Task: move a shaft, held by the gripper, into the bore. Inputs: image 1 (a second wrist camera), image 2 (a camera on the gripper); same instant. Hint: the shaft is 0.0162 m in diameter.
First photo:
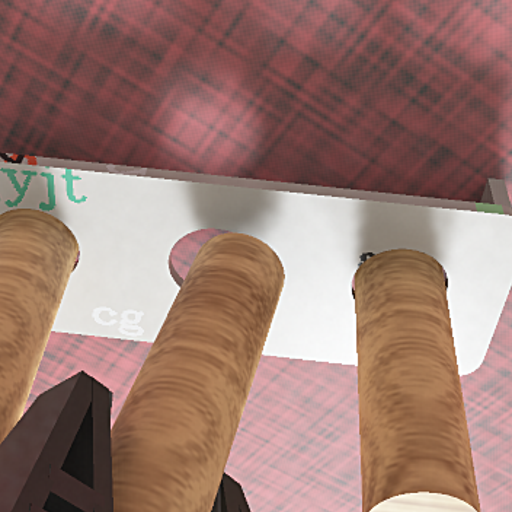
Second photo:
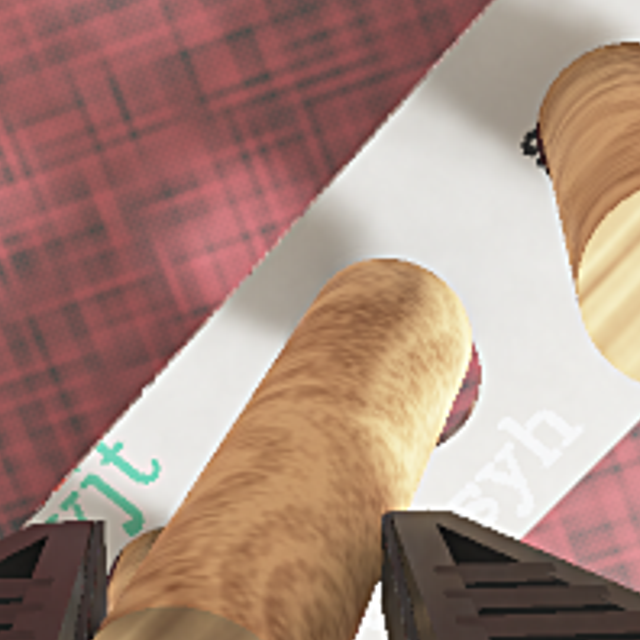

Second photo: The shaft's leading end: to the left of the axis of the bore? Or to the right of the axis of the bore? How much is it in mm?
0.9 mm left

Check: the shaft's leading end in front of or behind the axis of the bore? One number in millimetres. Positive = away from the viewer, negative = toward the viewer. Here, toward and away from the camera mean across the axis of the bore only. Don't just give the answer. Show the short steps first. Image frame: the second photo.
The second photo: tip at (389, 336), bore at (395, 376)
The first photo: tip at (239, 272), bore at (214, 266)
Let g be the gap along the axis, d the offset away from the second photo's camera, and s the offset to the right in the second photo
s ≈ -0.9 mm
In the second photo it looks -3.9 mm out along the axis: 0.34 g + 0.94 d + 0.01 s = -3.9
In the first photo it looks 0.4 mm out along the axis: 0.64 g + 0.5 d + 0.59 s = 0.4
Solving: g = 6.5 mm, d = -6.5 mm
Answer: -6.5

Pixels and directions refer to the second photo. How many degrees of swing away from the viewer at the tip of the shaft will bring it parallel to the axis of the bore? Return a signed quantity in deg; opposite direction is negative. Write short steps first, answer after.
If it were straight, the shaft would be seen about 19° from end-on
It's seen about 24° from end-on
Its rear end leans 24 - 19 = 5° away from the viewer, so its tip points toward the viewer
Answer: 5

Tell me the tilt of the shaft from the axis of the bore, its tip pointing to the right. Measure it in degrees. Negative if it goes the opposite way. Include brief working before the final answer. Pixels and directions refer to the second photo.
Tip at (389, 336)
50 mm back along its center line: (259, 582)
If it were straight, that would be at (370, 553)
The difference has a component of 109.4 px to the left
At about 13.59 px/mm, that's 109.4 / 13.59 = 8.1 mm
Its rear end leans asin(8.1 / 50) = 9° that way, so its tip points to the right
Answer: 9

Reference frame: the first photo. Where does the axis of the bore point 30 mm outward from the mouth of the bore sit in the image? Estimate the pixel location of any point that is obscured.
(196, 385)

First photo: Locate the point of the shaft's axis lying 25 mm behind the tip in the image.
(203, 361)

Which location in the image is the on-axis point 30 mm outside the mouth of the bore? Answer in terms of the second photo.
(386, 492)

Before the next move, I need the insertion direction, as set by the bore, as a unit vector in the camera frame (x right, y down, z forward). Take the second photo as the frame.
[0.09, -0.29, 0.95]

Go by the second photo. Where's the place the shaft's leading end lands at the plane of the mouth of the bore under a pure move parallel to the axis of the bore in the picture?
(391, 315)

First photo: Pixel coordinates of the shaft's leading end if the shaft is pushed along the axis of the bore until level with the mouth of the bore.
(242, 249)

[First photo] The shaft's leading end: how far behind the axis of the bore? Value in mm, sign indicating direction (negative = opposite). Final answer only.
-4.8

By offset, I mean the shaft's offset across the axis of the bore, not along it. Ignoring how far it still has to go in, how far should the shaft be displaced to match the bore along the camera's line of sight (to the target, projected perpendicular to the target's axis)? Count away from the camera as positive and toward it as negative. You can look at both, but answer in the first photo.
+4.8 mm

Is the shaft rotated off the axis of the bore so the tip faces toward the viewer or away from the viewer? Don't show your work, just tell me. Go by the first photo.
Away

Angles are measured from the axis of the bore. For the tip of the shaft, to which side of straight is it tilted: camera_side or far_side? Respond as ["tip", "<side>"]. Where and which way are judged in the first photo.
["tip", "far_side"]
